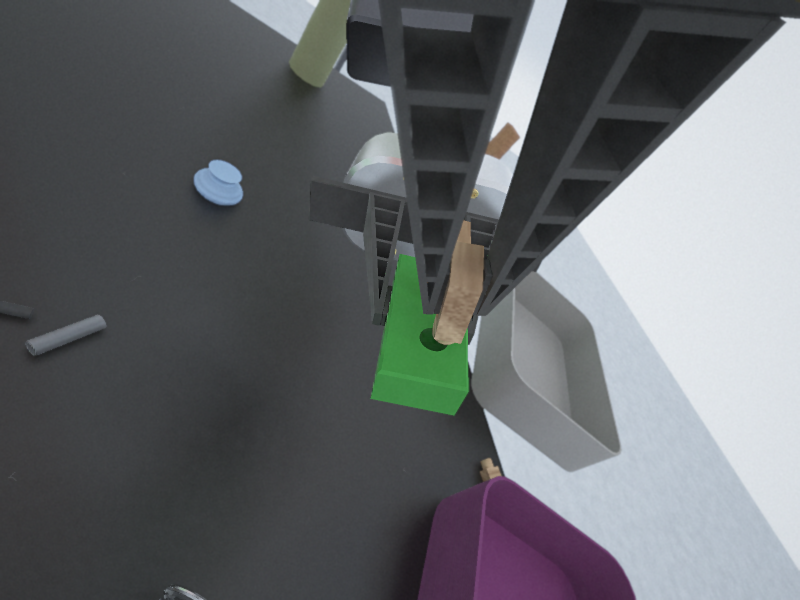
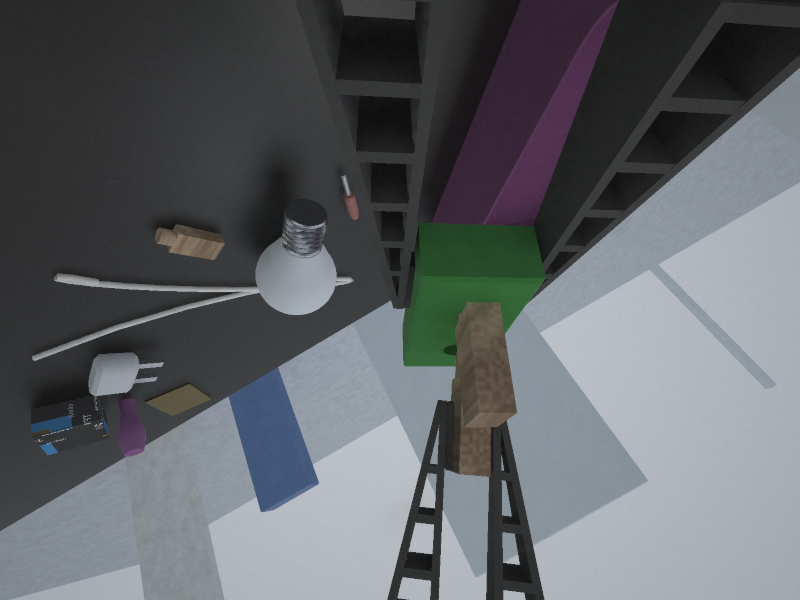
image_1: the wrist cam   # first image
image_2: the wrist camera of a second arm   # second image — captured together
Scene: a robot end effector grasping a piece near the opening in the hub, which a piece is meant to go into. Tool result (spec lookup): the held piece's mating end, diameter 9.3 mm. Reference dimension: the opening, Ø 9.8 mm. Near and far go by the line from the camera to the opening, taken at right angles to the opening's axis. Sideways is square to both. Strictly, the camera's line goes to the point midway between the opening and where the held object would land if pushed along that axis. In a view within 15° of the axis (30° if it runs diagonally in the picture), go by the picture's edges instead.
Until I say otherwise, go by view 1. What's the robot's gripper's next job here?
Swing the piece's tail end 3.1 degrees to the right and 10.2 degrees further from the camera, pivoting on its tip. Shift the piece 2.7 mm to the left and 2.9 mm nearer to the camera. Then guide it straight in.
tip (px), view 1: (445, 333)
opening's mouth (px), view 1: (433, 339)
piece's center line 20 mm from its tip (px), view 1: (457, 297)
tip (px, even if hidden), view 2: (471, 353)
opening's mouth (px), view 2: (458, 349)
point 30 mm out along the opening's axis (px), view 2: (468, 449)
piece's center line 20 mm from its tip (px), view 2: (469, 419)
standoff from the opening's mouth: 1.9 mm
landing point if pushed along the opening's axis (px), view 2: (470, 347)
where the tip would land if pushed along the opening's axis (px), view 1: (444, 336)
